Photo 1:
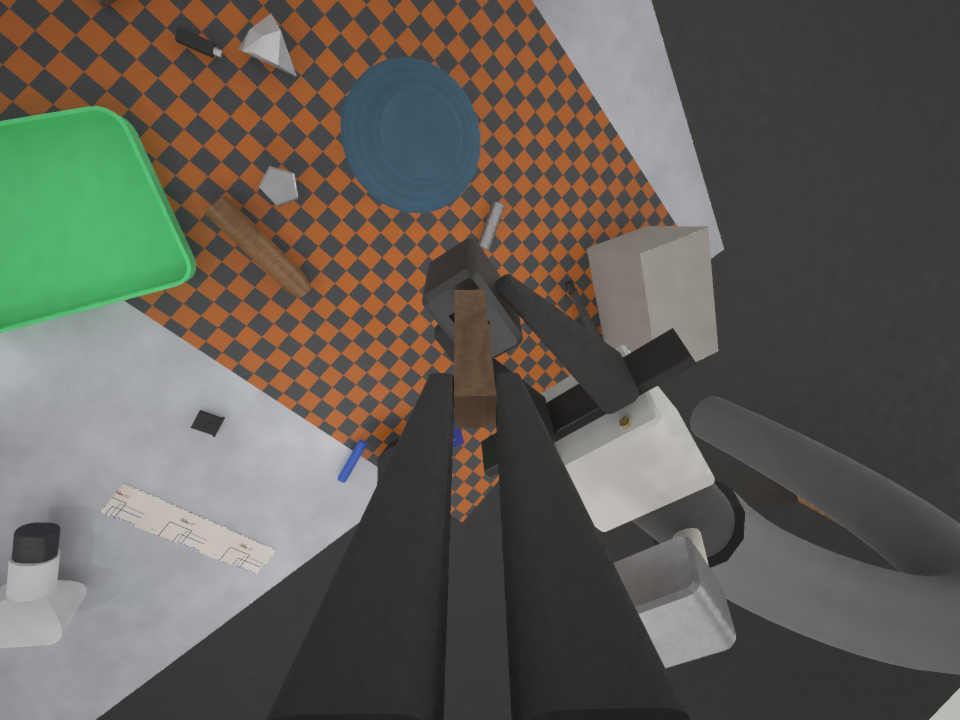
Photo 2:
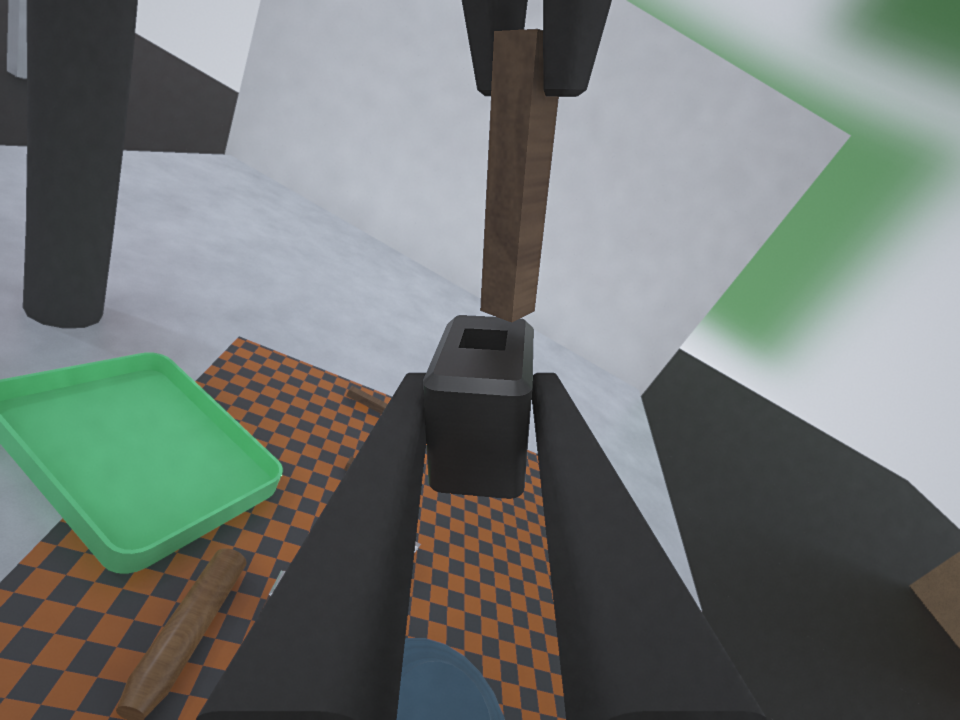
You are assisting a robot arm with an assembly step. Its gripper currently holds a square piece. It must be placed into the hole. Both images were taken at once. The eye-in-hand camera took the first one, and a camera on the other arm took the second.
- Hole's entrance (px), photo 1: (469, 319)
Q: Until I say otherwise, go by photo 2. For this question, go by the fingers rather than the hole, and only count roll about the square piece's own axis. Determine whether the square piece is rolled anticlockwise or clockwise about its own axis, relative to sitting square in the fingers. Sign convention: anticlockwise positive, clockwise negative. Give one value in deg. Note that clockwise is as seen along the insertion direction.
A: 0
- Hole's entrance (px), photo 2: (484, 338)
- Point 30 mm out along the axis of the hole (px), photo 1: (469, 373)
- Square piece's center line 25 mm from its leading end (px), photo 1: (471, 344)
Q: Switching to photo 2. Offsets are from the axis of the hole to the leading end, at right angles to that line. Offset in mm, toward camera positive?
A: -6.7 mm
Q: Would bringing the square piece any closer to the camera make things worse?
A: No
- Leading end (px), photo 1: (469, 303)
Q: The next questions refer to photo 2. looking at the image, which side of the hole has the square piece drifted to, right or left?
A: right
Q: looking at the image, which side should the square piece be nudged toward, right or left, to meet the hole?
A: left
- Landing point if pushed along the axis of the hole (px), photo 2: (506, 327)
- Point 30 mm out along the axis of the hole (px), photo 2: (486, 200)
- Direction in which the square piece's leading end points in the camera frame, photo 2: [-0.05, 0.87, 0.48]
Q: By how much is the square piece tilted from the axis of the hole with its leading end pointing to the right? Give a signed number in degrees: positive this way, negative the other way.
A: -2
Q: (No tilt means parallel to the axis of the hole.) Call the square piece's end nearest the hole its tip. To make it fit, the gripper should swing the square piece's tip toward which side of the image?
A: Right
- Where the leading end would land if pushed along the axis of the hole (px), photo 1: (469, 297)
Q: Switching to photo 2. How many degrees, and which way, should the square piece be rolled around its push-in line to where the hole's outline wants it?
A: 33° counterclockwise.
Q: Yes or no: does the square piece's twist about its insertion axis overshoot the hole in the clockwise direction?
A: Yes
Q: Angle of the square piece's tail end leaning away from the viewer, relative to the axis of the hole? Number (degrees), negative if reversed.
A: 0
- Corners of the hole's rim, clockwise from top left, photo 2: (464, 328), (507, 330), (505, 350), (458, 347)
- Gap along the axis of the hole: 4.1 mm
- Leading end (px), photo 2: (507, 311)
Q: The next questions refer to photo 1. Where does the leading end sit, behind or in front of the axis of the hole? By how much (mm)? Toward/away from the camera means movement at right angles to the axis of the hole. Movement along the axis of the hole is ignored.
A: 8.5 mm in front
